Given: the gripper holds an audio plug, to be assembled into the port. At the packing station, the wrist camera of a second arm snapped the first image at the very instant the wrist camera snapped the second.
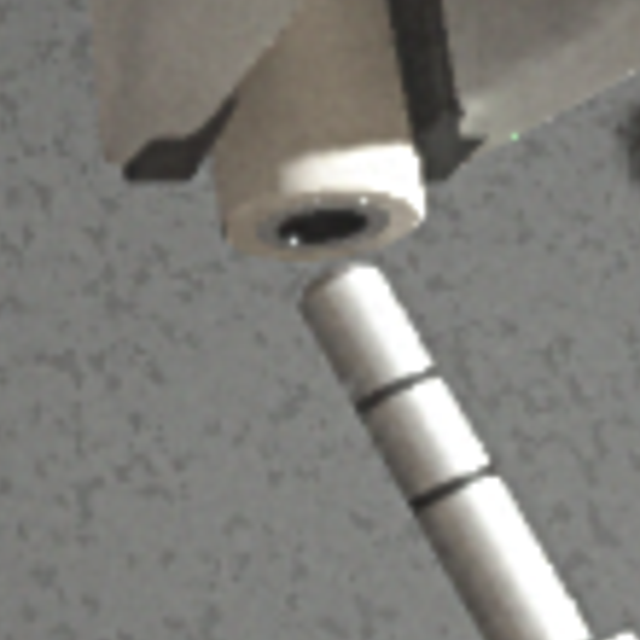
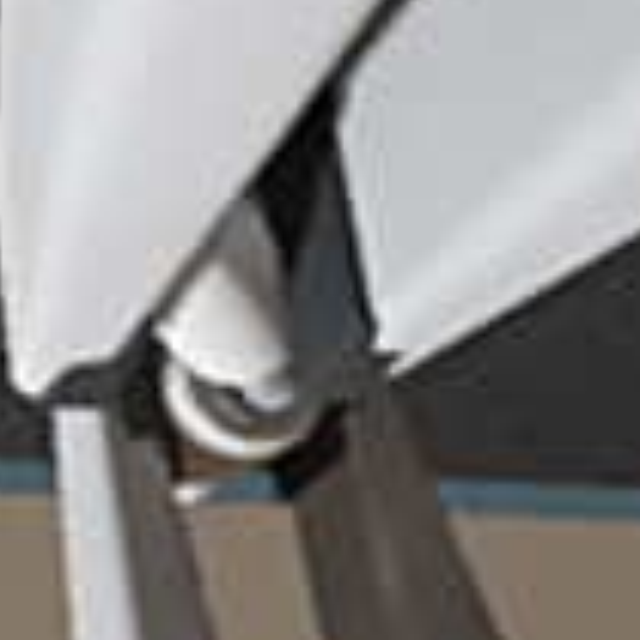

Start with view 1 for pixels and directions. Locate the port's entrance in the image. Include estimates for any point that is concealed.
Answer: [322, 226]
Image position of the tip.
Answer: [330, 276]
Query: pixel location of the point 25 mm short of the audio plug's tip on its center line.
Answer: [513, 598]
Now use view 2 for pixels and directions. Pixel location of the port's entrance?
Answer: [255, 375]
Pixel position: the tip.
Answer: [273, 377]
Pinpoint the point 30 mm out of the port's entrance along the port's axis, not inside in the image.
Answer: [351, 303]
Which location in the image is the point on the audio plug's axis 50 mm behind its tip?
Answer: [202, 268]
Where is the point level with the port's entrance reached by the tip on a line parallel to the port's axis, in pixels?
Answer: [260, 386]
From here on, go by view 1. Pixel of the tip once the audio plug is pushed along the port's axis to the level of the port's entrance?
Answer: [321, 220]
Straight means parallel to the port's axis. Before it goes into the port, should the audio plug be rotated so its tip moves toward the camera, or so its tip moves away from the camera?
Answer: It should be rotated so its tip moves away from the camera.
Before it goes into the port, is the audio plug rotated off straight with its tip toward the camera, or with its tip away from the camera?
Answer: It's rotated with its tip toward the camera.
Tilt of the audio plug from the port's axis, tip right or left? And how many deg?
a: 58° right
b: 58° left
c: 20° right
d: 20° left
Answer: d
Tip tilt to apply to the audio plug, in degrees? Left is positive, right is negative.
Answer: -20°
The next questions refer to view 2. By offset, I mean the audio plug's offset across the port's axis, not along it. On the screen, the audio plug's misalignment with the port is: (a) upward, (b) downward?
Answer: (b) downward
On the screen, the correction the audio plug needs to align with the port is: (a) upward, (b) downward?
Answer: (a) upward
